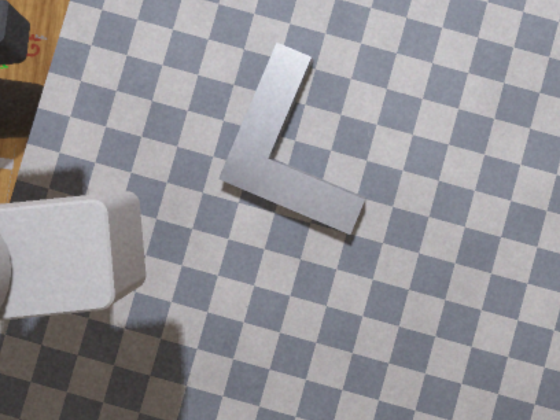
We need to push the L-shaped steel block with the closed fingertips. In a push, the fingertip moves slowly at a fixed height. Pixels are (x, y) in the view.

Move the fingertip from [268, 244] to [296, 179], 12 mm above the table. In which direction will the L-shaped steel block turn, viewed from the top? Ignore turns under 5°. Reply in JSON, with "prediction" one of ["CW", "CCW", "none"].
{"prediction": "CCW"}

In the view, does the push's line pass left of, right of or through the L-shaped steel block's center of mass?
Right of it

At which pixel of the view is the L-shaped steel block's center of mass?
[284, 150]
